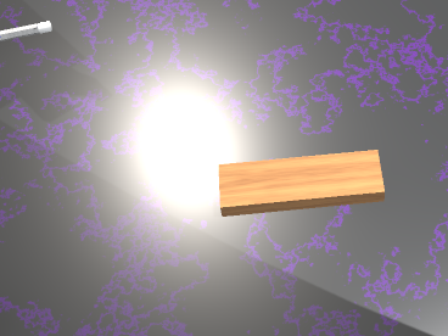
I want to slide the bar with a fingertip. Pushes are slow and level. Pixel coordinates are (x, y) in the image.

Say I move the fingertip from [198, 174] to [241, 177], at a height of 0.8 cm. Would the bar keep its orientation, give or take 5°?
Yes
